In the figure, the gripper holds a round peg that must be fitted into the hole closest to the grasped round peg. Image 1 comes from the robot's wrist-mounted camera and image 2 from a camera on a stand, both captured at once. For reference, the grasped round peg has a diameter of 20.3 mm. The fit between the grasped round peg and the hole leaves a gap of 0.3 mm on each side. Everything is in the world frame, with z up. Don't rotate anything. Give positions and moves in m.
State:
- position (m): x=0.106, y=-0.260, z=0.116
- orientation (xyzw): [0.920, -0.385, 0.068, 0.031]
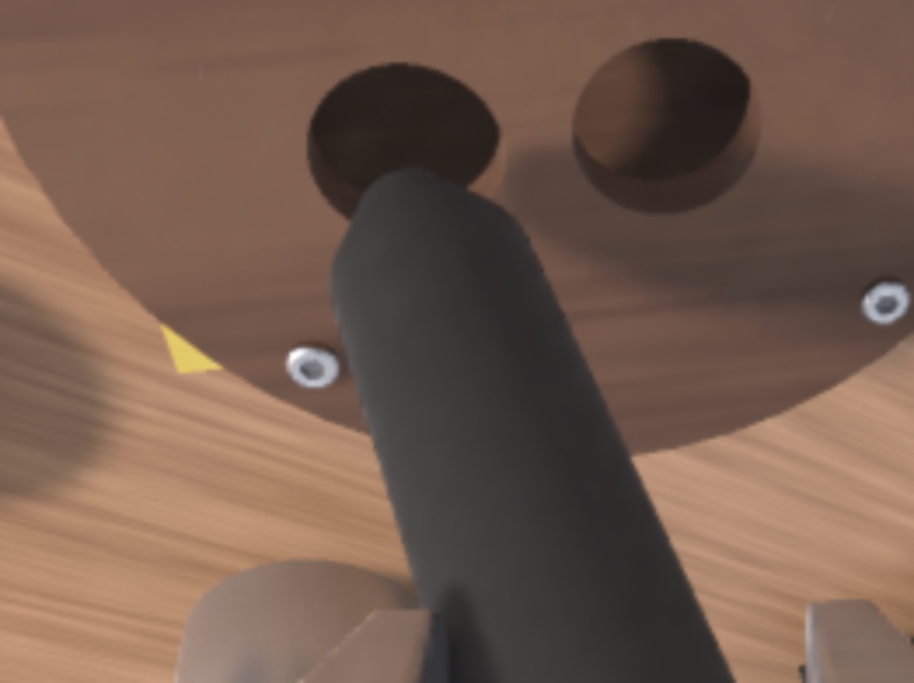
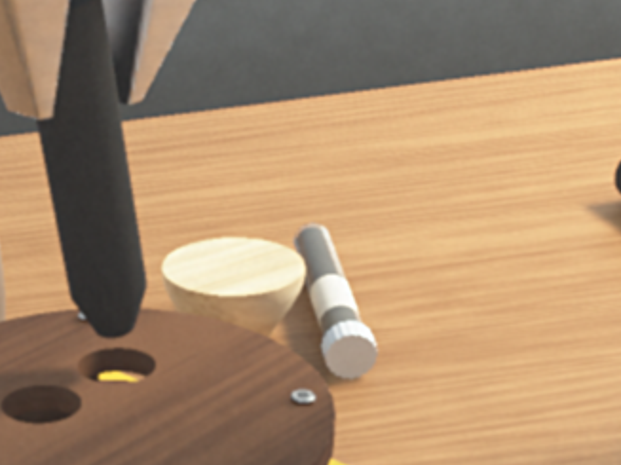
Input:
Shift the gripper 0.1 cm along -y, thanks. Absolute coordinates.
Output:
x=0.106, y=-0.261, z=0.116

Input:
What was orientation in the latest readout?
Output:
[0.920, -0.385, 0.068, 0.031]

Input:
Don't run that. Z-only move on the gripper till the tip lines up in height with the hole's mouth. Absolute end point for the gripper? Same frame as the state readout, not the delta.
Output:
x=0.106, y=-0.260, z=0.105
